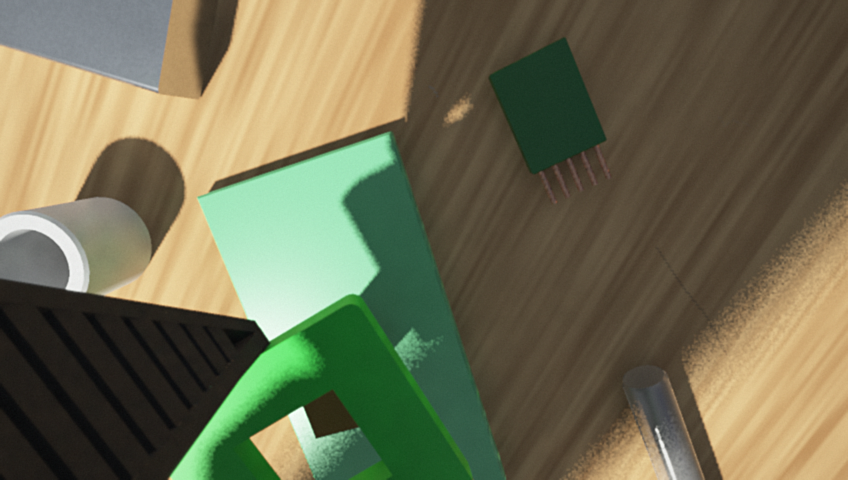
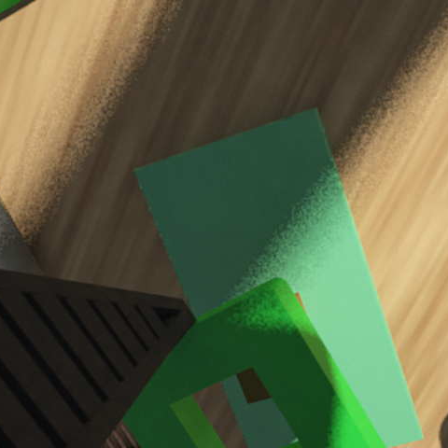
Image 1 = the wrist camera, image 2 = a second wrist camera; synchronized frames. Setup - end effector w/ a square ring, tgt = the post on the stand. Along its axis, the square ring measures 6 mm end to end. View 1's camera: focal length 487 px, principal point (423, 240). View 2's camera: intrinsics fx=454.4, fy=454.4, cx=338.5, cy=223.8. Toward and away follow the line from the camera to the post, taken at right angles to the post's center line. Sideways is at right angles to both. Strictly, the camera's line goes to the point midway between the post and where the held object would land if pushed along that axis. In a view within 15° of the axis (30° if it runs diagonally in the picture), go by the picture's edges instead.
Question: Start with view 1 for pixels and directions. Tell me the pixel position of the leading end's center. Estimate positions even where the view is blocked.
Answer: (318, 441)
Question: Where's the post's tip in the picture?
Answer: (332, 407)
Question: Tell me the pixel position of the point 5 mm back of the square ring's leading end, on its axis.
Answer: (315, 459)
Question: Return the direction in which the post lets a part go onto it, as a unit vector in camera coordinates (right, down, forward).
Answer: [0.04, -0.21, 0.98]
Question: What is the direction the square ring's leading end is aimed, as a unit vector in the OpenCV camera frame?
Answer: [-0.10, -0.19, 0.98]
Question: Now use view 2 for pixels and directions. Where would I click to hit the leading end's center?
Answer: (249, 409)
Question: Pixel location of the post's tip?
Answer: (263, 374)
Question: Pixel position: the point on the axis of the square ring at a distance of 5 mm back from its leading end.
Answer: (239, 427)
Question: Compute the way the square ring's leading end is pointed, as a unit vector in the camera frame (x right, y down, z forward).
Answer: [0.19, -0.23, 0.95]
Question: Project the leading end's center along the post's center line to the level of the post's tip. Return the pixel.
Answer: (262, 376)
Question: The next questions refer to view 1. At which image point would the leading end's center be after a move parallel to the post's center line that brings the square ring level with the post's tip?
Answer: (333, 405)
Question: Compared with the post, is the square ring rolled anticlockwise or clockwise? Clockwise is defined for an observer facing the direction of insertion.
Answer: anticlockwise
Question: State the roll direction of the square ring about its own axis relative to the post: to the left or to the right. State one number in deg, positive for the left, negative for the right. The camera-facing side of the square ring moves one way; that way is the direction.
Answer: 12
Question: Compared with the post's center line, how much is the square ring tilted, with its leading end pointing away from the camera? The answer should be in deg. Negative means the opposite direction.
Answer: 5
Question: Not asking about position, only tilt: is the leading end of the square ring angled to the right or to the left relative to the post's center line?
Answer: left
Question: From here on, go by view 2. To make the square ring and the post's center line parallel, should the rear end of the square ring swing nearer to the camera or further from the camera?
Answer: nearer
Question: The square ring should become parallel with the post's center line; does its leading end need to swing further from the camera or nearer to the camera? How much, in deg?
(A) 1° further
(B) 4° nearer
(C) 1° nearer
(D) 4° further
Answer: D
